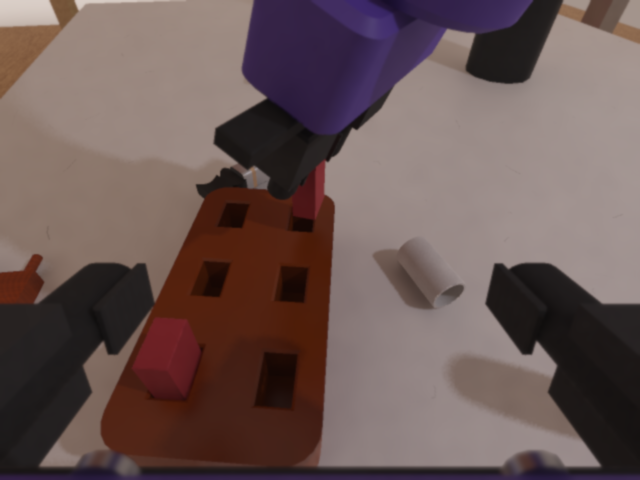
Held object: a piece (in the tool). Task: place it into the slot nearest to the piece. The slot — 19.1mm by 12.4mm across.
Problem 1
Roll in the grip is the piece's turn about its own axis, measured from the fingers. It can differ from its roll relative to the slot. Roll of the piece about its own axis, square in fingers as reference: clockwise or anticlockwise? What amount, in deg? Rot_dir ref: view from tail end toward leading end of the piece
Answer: anticlockwise, 17°
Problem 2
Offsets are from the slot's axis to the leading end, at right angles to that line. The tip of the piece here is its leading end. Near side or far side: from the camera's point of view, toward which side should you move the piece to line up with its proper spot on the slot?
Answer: Far side
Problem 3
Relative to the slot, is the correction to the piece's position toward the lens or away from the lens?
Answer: Away from the lens
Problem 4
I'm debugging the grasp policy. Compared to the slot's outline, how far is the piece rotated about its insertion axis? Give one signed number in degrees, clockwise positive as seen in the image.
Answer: 11°
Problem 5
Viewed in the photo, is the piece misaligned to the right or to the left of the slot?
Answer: Right
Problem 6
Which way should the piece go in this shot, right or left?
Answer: It should go left.
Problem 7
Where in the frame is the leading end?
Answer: (309,206)
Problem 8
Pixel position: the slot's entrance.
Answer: (301,217)
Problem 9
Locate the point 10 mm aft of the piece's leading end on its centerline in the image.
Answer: (308,189)
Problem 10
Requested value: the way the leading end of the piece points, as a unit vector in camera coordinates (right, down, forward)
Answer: [-0.02, 0.70, 0.72]
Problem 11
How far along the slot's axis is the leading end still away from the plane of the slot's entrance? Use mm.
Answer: 11.4 mm
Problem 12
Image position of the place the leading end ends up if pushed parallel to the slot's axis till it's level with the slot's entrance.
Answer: (309,224)
